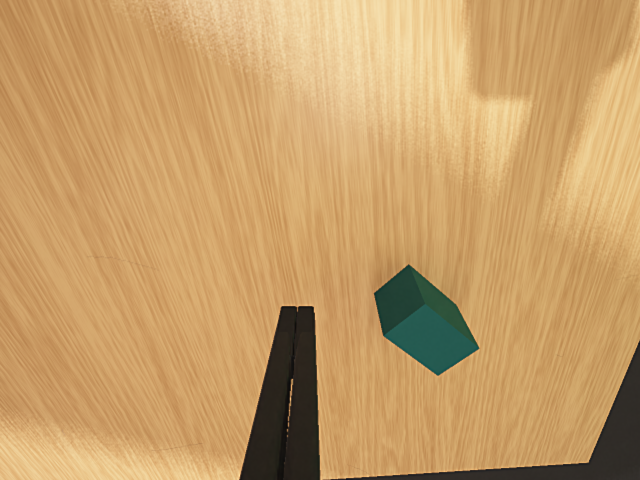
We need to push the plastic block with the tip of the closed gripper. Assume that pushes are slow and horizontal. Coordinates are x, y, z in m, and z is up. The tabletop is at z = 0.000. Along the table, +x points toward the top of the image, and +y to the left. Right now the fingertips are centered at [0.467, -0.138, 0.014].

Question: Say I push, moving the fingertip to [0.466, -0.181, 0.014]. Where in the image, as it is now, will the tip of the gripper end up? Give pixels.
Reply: [397, 318]

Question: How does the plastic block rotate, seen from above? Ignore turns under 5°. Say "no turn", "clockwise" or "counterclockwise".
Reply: clockwise
